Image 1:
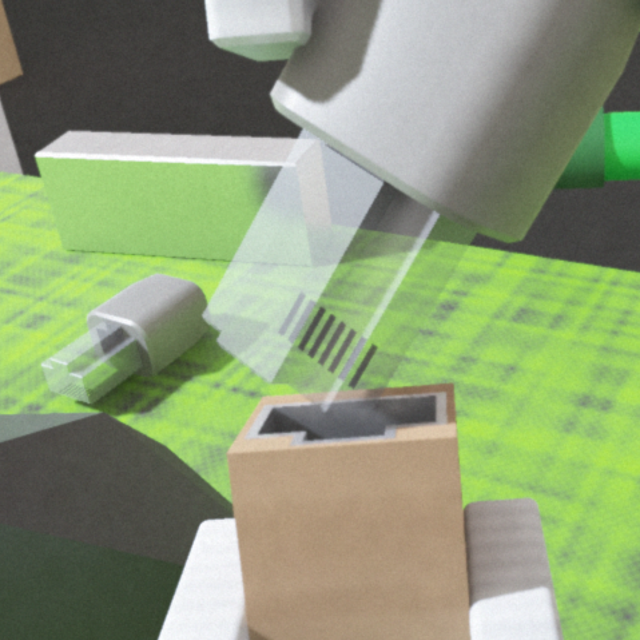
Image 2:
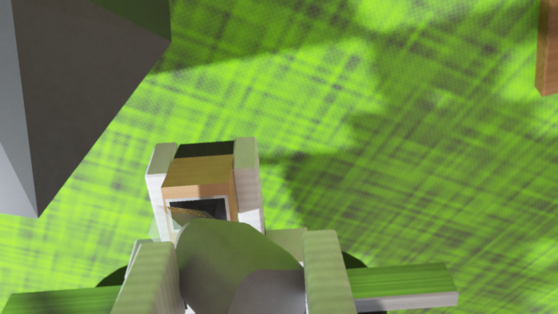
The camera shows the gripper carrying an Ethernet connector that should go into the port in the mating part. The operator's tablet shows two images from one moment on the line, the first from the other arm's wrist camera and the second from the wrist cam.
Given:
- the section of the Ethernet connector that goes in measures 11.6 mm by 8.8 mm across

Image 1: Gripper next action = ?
Tilt the Ethernet connector's tail end 34° to the left and 6° away from the viewer, pivoting on its tip. Roll it 27° anticlockwise, as seen from its tail end. Shift the Ethernet connector 4.0 mm to the right and 0.9 mm toward the viewer. Then slide it straight in.
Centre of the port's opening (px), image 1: (350, 414)
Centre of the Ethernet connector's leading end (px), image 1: (287, 365)
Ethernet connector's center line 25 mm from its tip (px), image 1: (470, 40)
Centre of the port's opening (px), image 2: (198, 213)
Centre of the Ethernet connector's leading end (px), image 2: (177, 222)
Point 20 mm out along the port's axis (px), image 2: (185, 268)
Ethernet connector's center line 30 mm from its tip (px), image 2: (256, 292)
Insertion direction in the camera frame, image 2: [-0.03, -0.38, 0.92]
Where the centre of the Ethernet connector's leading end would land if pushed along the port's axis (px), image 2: (180, 213)
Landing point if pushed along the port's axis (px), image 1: (292, 417)
